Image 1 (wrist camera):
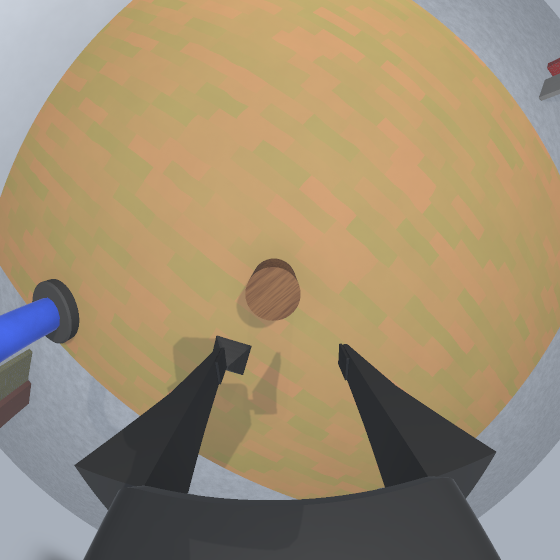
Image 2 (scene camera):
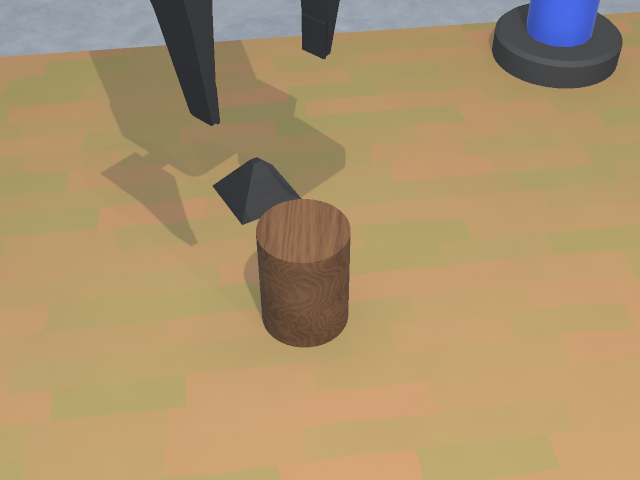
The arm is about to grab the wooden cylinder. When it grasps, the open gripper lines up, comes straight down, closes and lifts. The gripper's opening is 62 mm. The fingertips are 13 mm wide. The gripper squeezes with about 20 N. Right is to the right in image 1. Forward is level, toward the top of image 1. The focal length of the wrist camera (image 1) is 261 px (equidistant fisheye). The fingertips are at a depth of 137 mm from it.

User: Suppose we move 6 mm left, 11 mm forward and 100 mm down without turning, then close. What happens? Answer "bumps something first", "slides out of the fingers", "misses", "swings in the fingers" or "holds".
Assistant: holds

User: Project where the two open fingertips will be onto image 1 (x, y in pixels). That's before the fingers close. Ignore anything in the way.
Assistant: (239, 293) and (308, 291)

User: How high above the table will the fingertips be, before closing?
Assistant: 37 mm

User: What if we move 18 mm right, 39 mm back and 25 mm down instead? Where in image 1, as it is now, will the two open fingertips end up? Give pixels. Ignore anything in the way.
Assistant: (263, 389) and (351, 384)

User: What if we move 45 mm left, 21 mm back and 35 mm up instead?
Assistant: (134, 415) and (251, 427)

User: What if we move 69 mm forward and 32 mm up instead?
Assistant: (200, 229) and (366, 225)

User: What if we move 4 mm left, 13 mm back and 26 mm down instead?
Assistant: (227, 356) and (321, 353)

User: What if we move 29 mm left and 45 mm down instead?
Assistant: (198, 326) and (284, 325)

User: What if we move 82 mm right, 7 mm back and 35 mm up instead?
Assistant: (392, 401) and (487, 379)

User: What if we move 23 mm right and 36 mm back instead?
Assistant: (268, 409) and (367, 401)

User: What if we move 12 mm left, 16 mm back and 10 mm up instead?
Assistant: (203, 389) and (317, 389)
